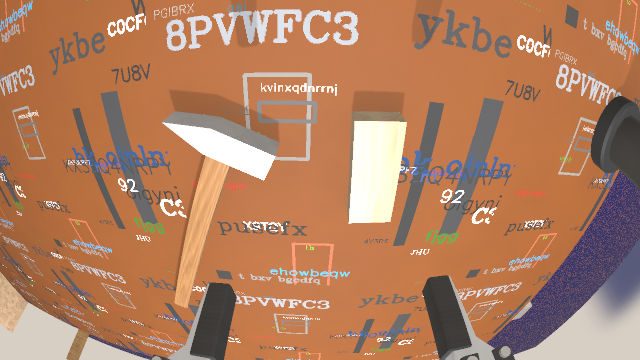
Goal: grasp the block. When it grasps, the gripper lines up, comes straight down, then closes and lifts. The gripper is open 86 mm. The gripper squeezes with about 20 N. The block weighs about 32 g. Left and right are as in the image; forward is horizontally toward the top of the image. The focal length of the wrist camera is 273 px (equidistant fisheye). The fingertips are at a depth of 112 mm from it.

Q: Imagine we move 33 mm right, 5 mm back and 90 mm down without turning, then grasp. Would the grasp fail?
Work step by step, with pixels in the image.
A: Open fingertips: (311, 185) and (429, 180)
Their height above the table: 21 mm
Way in: clear.
Between the pads: nothing. They close 3 mm short of it.
Answer: Yes

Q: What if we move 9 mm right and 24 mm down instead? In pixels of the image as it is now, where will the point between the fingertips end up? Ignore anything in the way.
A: (345, 250)

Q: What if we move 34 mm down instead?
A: (327, 237)
